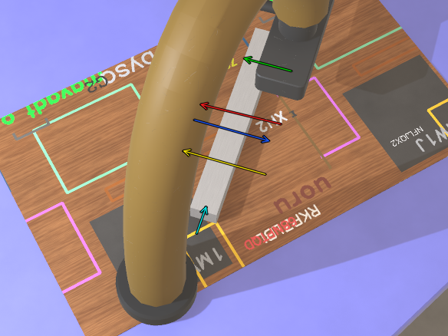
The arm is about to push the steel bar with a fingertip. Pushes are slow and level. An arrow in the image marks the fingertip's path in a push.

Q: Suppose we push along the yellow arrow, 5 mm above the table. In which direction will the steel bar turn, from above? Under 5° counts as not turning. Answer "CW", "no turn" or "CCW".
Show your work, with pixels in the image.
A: The push goes from [265, 174] to [183, 150].
In the image, it goes mostly left.
The center of mass is at [236, 121].
The push's line passes below the center of mass.
Pushing left, below the center of mass, turns it clockwise.
Answer: CW
